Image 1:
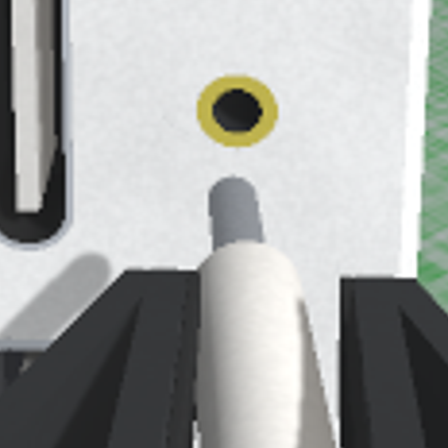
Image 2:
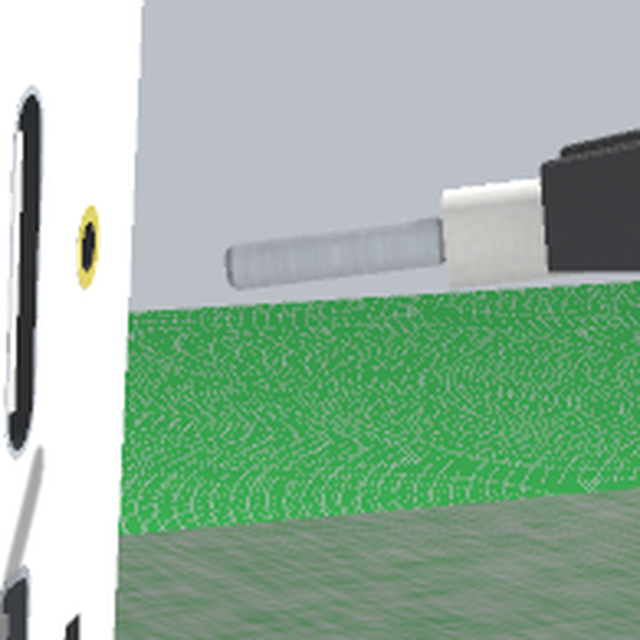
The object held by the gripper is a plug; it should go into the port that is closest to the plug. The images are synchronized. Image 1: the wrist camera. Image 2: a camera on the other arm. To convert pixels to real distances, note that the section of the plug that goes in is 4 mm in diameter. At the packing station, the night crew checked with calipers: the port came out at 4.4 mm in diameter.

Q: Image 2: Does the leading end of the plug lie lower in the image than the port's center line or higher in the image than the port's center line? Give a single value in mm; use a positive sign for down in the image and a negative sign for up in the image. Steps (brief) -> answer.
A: Tip at (228, 267), port at (88, 247)
Gap along the axis ≈ 12.2 mm
Pushed straight in, it lands at (87, 260)
Its miss has a component of 13.2 px down in the image
Scale that way ≈ 11.83 px/mm
Offset = 13.2 / 11.83 = 1.1 mm
=> +1.1
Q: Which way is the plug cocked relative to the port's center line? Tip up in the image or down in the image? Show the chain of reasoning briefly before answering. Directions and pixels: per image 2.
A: Tip at (228, 267)
20 mm back along its center line: (472, 237)
If it were straight, that would be at (470, 280)
The difference has a component of 43.5 px up in the image
At about 12.45 px/mm, that's 43.5 / 12.45 = 3.5 mm
Its rear end leans asin(3.5 / 20) = 10° that way, so its tip points down in the image
=> Down
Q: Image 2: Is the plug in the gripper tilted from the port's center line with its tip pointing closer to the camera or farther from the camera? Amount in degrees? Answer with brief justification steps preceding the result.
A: If it were straight, the plug would be seen about 78° from end-on
It's seen about 82° from end-on
Its rear end leans 82 - 78 = 4° farther from the camera, so its tip points closer to the camera
=> Closer, 4 degrees
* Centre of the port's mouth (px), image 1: (237, 111)
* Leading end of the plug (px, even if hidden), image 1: (232, 197)
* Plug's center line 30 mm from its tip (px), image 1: (257, 378)
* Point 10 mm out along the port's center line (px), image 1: (233, 170)
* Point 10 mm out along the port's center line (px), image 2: (202, 252)
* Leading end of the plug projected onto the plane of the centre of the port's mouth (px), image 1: (236, 122)
